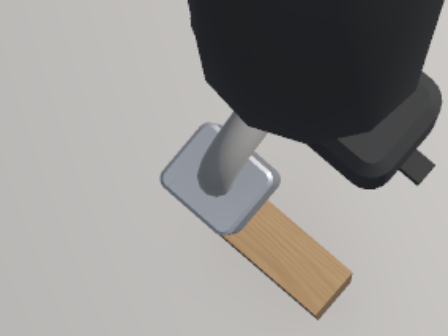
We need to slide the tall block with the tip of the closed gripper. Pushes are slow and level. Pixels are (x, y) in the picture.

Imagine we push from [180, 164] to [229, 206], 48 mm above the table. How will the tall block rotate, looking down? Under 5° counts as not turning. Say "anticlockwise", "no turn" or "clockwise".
no turn
